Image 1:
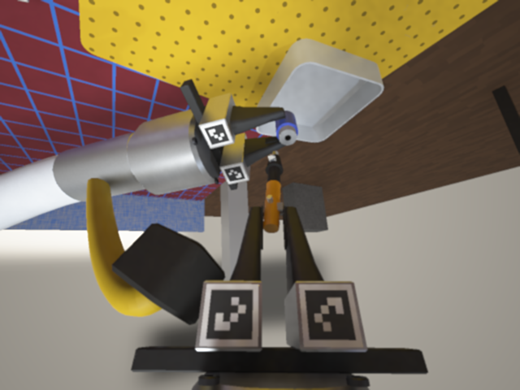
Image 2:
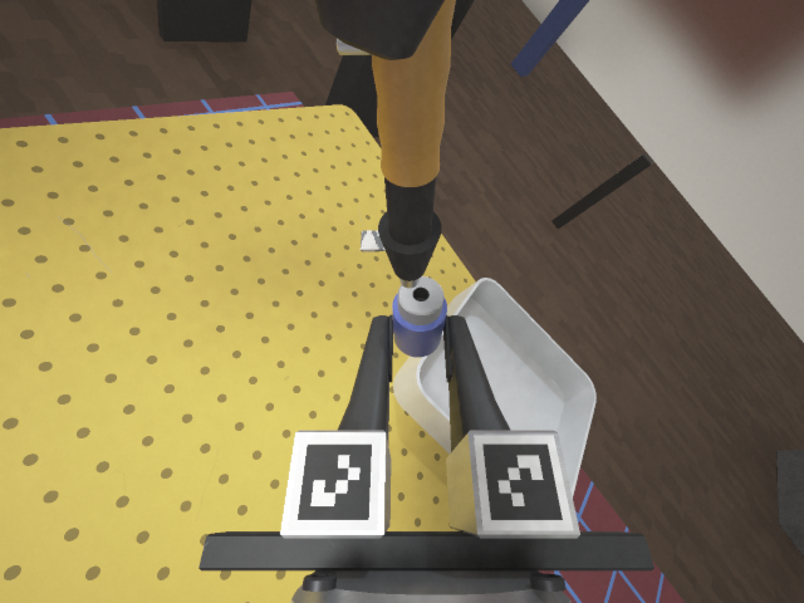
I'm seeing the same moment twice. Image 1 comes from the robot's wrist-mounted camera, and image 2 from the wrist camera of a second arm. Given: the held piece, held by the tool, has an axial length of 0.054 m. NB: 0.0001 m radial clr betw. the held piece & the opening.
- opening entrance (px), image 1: [287, 137]
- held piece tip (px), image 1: [275, 153]
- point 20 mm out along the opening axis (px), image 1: [290, 156]
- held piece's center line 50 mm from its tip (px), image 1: [271, 221]
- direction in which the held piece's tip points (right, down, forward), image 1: [0.08, -0.71, 0.70]
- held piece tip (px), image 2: [409, 280]
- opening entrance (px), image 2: [420, 294]
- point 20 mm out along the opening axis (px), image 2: [425, 241]
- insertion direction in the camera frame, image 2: [0.00, 0.51, 0.86]
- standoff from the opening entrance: 18.5 mm
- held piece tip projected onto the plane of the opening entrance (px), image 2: [408, 324]
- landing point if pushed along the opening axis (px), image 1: [274, 136]

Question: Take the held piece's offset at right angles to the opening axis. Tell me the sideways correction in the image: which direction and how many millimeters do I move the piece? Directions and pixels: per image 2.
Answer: Right, 2.7 mm

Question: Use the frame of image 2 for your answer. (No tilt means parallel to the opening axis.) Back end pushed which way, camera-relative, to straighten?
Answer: Away from the camera.

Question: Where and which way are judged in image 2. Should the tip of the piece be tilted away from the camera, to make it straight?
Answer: No

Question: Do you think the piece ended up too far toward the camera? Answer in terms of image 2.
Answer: Yes
